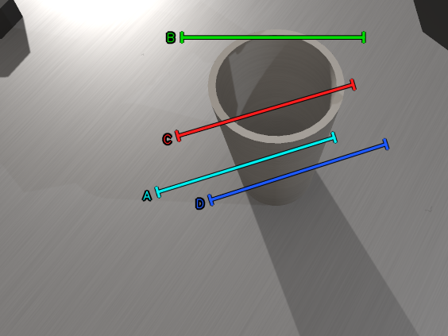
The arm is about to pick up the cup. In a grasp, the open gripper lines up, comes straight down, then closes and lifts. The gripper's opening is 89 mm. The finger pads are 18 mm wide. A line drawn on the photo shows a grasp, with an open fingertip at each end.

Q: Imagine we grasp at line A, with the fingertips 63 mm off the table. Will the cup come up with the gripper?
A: No
